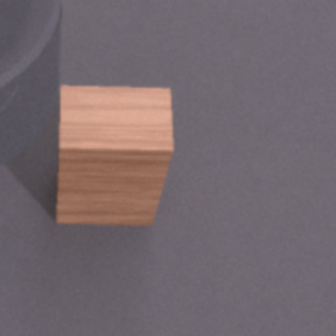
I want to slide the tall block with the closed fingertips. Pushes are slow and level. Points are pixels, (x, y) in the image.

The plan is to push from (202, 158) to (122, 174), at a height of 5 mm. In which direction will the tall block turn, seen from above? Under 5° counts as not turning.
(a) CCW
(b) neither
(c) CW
a

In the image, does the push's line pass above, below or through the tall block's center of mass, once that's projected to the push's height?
Above it

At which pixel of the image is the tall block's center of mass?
(109, 160)

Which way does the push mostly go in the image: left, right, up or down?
left
